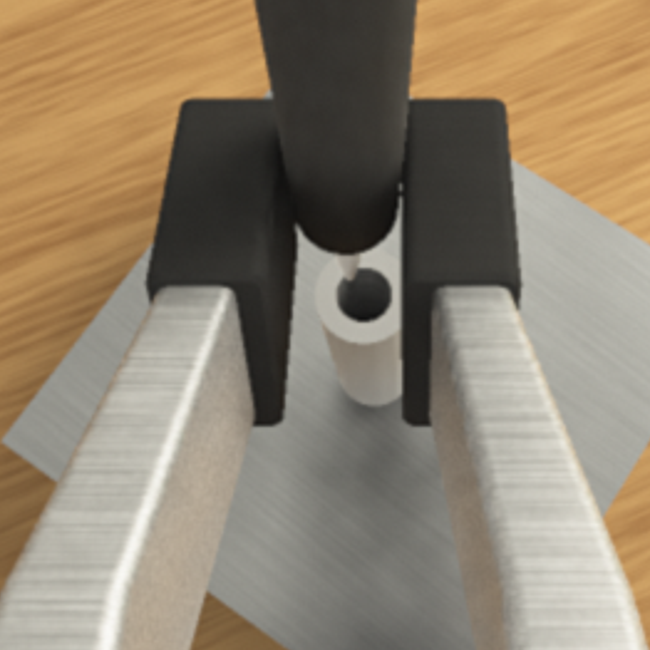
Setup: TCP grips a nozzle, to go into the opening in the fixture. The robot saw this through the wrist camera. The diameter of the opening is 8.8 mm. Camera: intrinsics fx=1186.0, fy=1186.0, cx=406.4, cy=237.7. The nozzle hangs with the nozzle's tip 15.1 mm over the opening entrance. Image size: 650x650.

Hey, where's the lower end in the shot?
(349, 275)
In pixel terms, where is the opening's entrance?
(364, 294)
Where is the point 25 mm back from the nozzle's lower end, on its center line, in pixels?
(347, 223)
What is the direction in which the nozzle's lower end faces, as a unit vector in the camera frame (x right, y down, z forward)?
[-0.03, 0.29, 0.96]
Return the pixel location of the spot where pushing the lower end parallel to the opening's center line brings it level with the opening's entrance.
(354, 299)
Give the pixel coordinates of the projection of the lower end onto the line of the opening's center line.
(360, 269)
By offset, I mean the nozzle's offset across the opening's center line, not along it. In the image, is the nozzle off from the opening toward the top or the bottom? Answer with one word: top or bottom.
bottom
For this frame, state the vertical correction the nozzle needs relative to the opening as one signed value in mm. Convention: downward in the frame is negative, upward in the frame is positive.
+1 mm
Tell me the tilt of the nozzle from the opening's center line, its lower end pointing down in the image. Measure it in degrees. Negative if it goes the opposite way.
0
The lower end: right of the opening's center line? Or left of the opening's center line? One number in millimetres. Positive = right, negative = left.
-2
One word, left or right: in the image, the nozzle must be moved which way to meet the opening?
right
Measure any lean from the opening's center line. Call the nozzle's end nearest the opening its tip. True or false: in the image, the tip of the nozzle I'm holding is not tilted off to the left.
False
